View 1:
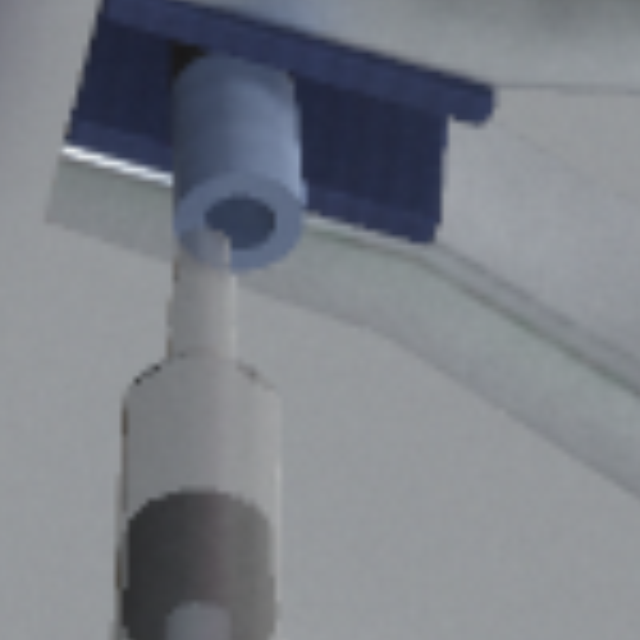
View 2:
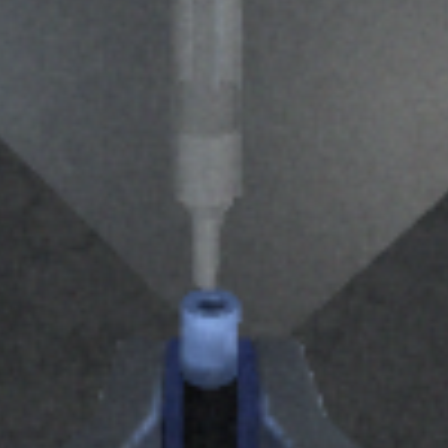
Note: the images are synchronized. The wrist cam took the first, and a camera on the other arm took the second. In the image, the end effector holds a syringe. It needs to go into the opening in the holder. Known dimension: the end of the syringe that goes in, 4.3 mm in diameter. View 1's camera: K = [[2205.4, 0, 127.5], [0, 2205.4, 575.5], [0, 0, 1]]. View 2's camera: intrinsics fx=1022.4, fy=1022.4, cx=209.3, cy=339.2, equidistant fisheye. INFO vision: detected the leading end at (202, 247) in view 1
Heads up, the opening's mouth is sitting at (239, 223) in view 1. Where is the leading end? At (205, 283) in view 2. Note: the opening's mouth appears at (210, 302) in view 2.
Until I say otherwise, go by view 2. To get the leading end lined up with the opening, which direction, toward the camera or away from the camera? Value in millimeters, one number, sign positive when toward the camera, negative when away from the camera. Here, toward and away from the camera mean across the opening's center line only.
2.2
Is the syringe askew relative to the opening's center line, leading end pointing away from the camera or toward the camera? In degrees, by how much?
Toward, 2.2°
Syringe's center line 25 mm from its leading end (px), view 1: (199, 558)
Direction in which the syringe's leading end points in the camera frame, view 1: [0.03, -0.77, 0.63]
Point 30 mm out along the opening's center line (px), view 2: (211, 103)
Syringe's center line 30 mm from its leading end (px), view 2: (206, 81)
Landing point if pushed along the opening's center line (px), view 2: (205, 295)
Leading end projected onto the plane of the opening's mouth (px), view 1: (202, 225)
